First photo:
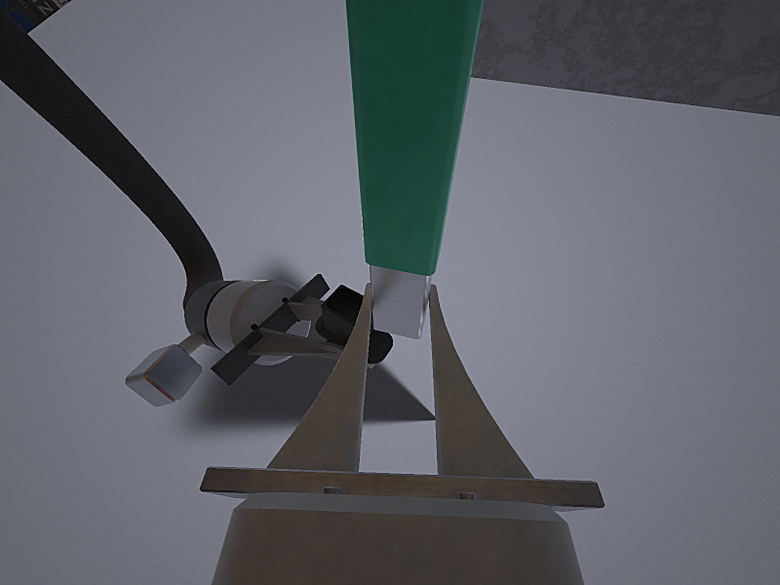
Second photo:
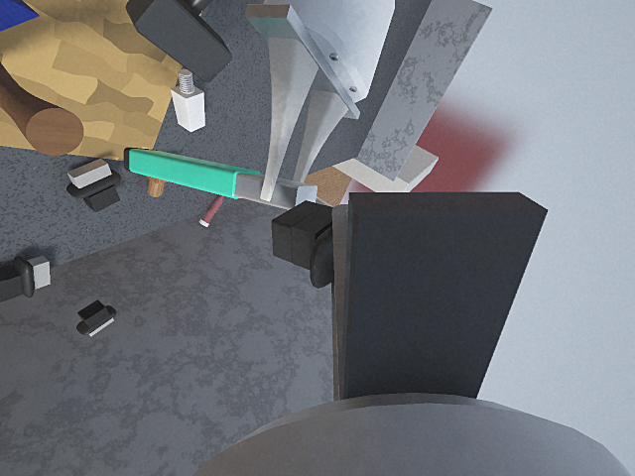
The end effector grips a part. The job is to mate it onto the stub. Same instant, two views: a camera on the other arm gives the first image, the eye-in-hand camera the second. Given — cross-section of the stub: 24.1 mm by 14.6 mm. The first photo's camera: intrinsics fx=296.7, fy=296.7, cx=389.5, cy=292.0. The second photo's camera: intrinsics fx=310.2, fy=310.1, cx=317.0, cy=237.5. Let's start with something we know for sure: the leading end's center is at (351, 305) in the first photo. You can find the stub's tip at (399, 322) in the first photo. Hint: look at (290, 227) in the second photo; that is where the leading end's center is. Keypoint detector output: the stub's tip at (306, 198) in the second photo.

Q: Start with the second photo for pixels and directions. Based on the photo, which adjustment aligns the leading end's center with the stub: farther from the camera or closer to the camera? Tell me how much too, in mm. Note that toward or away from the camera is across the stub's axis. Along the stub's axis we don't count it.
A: farther, 27.4 mm
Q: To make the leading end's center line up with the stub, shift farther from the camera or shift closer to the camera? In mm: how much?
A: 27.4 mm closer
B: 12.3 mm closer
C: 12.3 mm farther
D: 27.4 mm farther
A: D
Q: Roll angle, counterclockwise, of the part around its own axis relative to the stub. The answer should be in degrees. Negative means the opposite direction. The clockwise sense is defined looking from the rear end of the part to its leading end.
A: 16
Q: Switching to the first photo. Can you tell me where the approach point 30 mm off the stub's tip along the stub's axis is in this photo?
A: (397, 353)
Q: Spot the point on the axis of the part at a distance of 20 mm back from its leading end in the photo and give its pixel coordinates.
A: (353, 325)
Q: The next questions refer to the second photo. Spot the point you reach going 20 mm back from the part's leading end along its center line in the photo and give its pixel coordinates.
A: (324, 238)
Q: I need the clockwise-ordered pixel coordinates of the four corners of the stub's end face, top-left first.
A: (297, 186), (317, 185), (314, 208), (294, 212)
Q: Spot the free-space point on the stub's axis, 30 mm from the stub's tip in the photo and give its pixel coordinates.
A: (353, 209)
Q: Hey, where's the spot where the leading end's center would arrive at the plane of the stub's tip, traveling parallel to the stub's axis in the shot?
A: (274, 222)
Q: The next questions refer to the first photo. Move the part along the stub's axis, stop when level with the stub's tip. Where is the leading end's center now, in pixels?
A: (349, 294)
